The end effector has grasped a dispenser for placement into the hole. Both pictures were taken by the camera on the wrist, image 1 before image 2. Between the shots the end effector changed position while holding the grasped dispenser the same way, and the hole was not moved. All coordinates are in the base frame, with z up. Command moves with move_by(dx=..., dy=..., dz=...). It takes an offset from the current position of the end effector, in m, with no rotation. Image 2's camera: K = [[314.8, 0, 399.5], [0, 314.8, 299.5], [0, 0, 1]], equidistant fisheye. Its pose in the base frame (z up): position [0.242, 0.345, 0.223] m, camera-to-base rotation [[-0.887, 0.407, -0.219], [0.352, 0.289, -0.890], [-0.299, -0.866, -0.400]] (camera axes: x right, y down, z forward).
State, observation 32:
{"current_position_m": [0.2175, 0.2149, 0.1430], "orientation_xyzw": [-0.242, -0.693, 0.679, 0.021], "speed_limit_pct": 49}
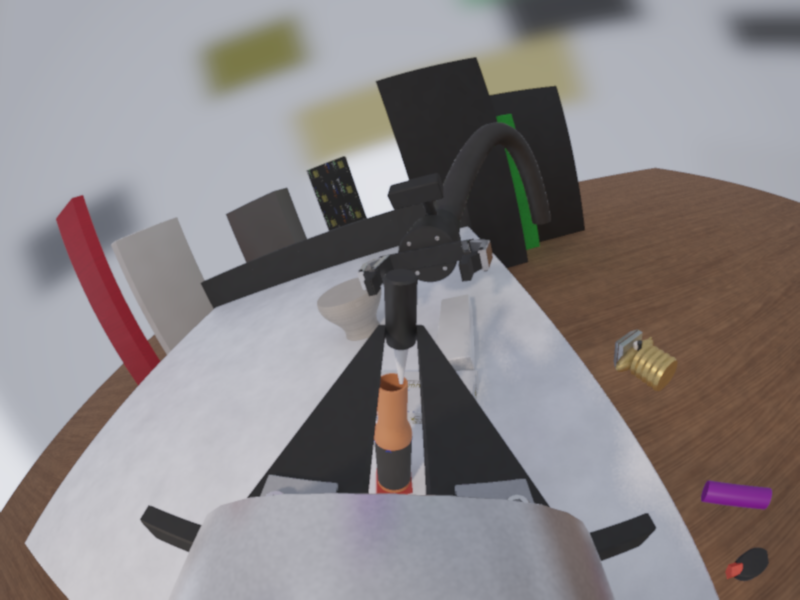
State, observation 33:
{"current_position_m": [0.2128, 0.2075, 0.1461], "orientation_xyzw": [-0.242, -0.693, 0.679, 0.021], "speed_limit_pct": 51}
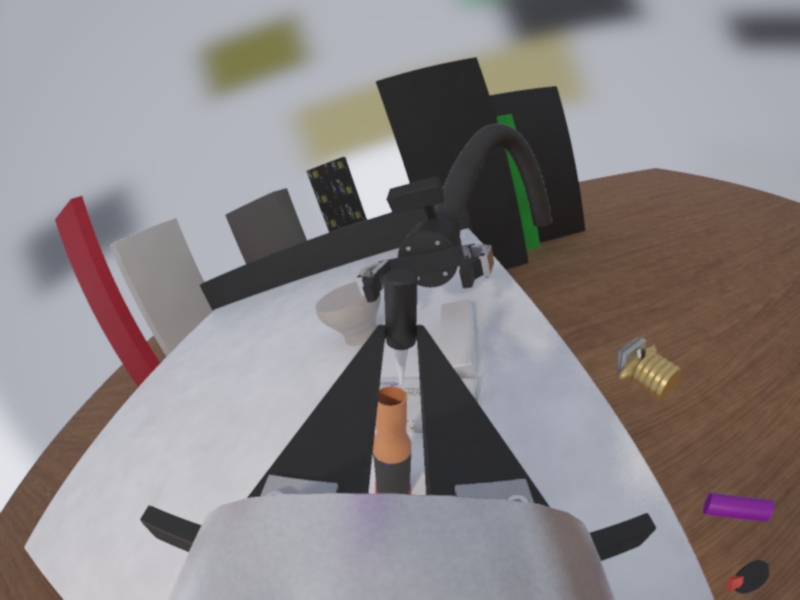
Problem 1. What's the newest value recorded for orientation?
[-0.242, -0.693, 0.679, 0.021]

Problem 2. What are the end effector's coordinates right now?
[0.2128, 0.2075, 0.1461]

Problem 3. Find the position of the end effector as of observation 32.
[0.2175, 0.2149, 0.1430]

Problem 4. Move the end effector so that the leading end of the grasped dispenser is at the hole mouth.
move_by(dx=0.0086, dy=-0.0010, dz=-0.0060)
